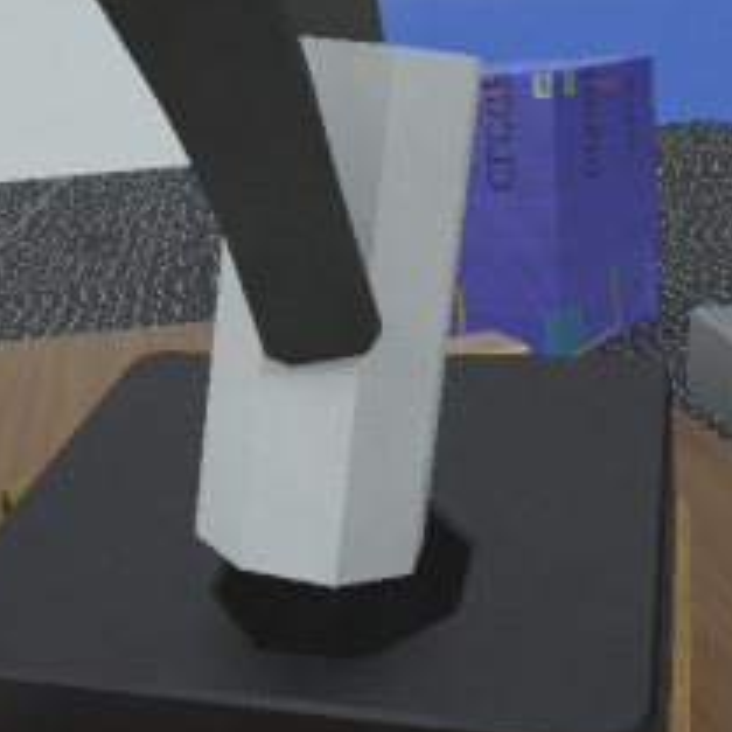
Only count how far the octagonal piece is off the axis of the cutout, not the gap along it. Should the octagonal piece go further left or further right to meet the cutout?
right
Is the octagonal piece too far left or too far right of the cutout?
left
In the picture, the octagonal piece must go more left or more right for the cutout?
More right
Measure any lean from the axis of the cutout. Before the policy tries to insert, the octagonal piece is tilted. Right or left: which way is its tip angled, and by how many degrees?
Left, 15.7 degrees
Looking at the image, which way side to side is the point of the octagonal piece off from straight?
Left
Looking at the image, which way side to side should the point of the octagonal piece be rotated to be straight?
Right
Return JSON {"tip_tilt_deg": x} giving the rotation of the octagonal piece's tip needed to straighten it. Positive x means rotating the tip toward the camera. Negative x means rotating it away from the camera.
{"tip_tilt_deg": -14.8}
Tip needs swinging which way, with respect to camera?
Away from the camera.
